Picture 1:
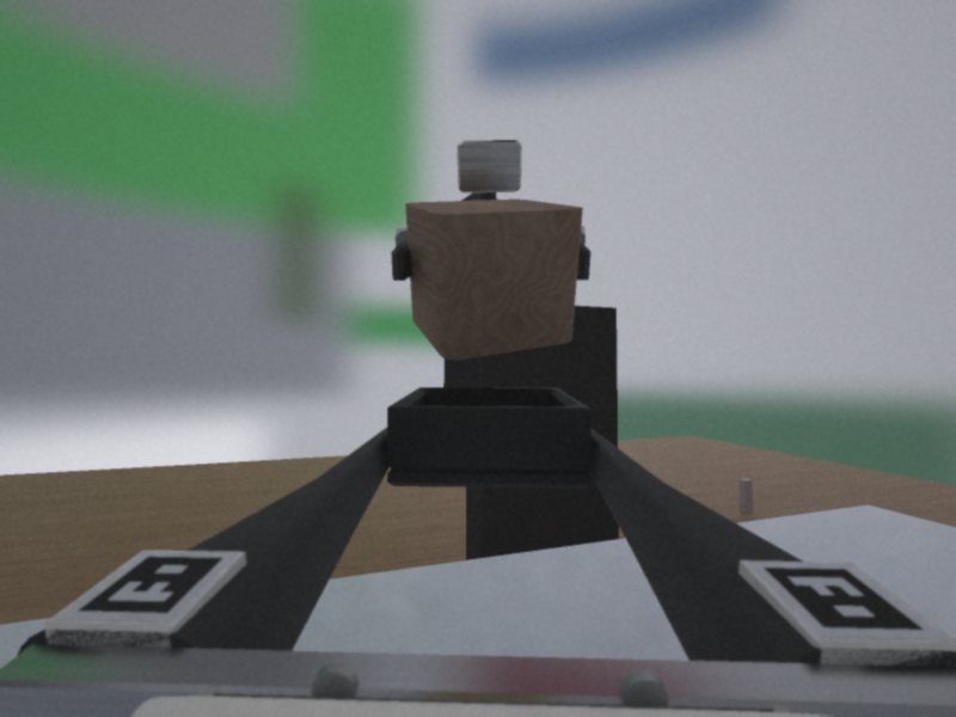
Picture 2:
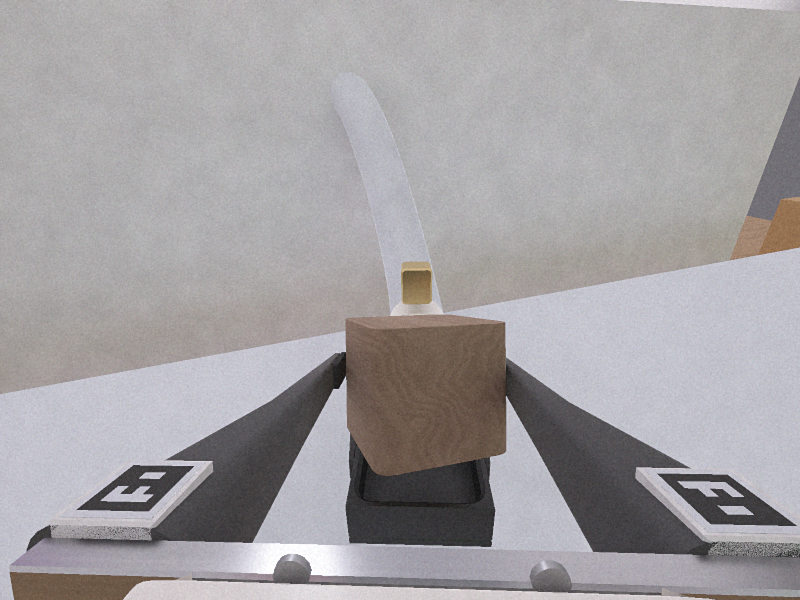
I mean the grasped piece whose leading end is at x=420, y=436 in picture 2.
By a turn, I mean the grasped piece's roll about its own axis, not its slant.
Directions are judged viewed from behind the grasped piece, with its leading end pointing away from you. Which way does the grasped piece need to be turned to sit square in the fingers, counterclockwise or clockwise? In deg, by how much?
22.6° clockwise
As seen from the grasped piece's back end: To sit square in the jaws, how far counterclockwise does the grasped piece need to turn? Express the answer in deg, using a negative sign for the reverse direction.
-22.6
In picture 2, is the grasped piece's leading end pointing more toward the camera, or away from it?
away
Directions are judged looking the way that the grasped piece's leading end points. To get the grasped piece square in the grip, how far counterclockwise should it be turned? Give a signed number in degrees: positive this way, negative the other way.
-22.6
